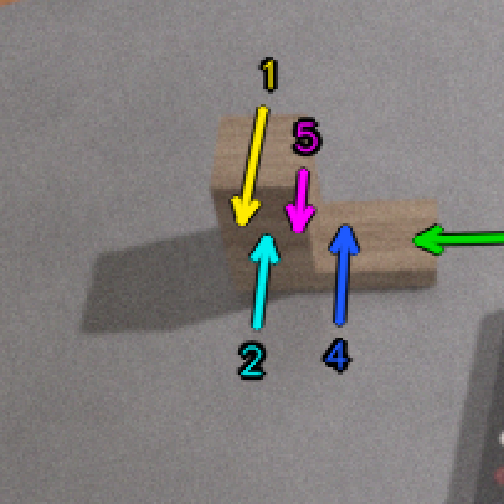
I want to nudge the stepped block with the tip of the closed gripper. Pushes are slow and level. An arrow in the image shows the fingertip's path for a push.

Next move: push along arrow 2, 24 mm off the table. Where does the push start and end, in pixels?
From (257, 325) to (266, 239)

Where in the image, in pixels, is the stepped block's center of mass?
(292, 212)

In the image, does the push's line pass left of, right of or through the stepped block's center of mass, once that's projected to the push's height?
Left of it

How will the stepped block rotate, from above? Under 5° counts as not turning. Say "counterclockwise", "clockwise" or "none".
clockwise
